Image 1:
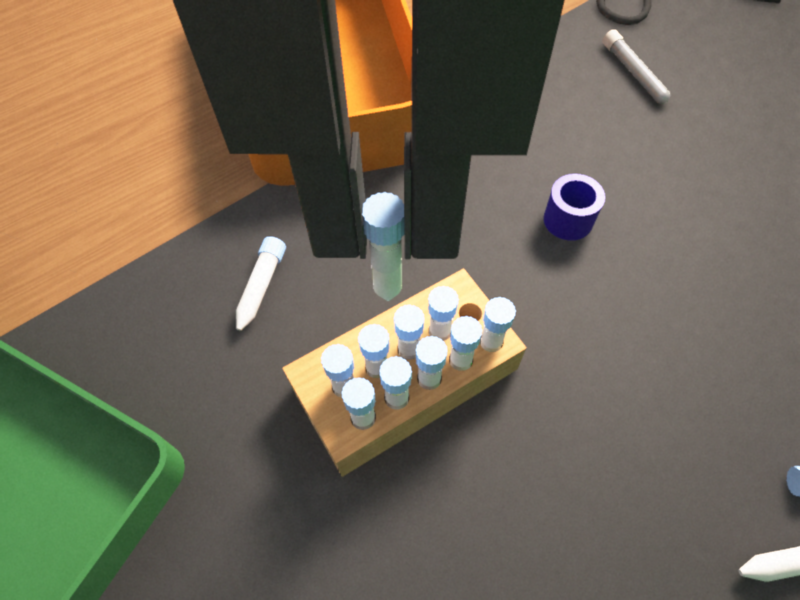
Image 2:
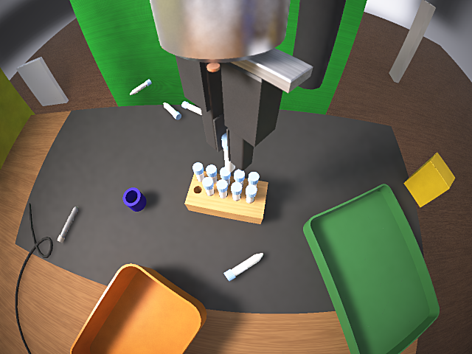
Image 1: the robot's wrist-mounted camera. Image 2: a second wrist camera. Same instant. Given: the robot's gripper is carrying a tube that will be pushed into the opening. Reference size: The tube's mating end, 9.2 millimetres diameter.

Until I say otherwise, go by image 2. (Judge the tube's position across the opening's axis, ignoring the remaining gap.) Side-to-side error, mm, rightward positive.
37.6 mm

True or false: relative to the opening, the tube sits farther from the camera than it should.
False

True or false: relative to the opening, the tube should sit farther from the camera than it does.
True

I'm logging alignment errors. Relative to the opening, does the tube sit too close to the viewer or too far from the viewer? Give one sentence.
It sits too close to the viewer.
